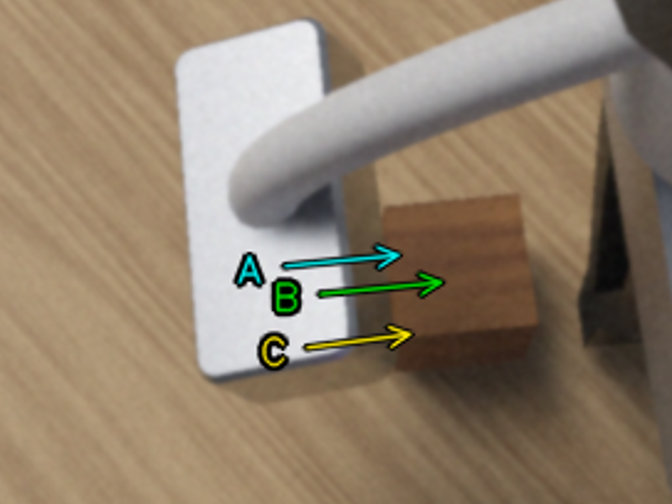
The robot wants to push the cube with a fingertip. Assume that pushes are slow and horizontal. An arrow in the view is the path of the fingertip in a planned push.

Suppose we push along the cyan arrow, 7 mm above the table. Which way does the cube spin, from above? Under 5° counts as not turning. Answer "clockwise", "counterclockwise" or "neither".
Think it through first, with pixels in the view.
The push goes from [284, 266] to [397, 255].
In the view, it goes mostly right.
The center of mass is at [455, 284]. Projected to the push's height, it's at [452, 295].
The push's line passes above the center of mass.
Pushing right, above the center of mass, turns it clockwise.
Answer: clockwise
